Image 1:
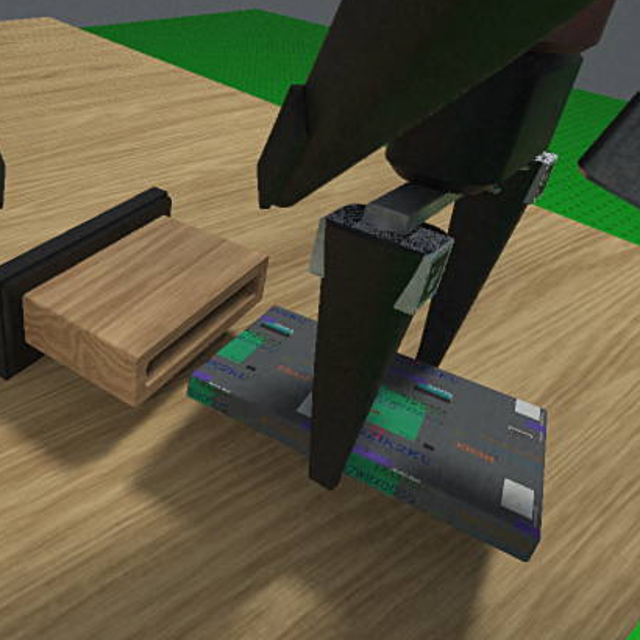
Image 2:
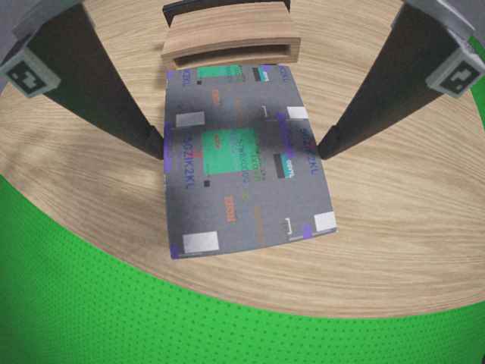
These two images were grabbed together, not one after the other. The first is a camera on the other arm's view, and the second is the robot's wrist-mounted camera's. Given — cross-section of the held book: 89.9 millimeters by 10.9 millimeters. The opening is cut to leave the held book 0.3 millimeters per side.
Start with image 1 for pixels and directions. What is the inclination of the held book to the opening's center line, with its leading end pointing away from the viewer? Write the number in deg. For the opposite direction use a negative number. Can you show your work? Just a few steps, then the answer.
If it were straight, the held book would be seen about 70° from end-on
It's seen about 74° from end-on
Its rear end leans 74 - 70 = 4° away from the viewer, so its leading end points toward the viewer
Answer: -4
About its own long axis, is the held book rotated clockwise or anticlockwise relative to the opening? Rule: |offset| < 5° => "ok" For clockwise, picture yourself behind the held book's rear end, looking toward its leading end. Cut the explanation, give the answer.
clockwise
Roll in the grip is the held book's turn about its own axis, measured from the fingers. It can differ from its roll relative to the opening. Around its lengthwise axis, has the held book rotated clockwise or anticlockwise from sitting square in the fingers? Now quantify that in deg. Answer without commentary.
clockwise, 6°
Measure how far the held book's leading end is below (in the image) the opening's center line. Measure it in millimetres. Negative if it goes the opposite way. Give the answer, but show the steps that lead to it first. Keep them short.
Leading end at (235, 344), opening at (208, 324)
Gap along the axis ≈ 15.5 mm
Pushed straight in, it lands at (205, 330)
Its miss has a component of 6.2 px toward the bottom of the picture
Scale that way ≈ 2.19 px/mm
Offset = 6.2 / 2.19 = 2.8 mm
Answer: 2.8
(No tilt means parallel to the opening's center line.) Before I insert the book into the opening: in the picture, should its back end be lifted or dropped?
Dropped
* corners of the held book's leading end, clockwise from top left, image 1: (189, 375), (274, 305), (269, 321), (185, 395)
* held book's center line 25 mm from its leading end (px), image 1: (288, 367)
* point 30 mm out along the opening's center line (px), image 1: (266, 352)
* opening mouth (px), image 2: (231, 54)
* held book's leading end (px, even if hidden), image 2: (229, 70)
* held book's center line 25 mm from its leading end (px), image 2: (234, 95)
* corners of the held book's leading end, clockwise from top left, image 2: (167, 71), (288, 66), (285, 74), (169, 80)
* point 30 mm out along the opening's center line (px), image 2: (232, 81)
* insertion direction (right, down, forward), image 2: [-0.06, -0.96, 0.29]
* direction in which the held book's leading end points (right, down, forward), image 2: [-0.15, -0.95, 0.28]
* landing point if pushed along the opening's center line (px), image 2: (229, 57)
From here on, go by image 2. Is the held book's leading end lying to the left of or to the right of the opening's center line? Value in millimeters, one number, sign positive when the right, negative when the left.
-1.5
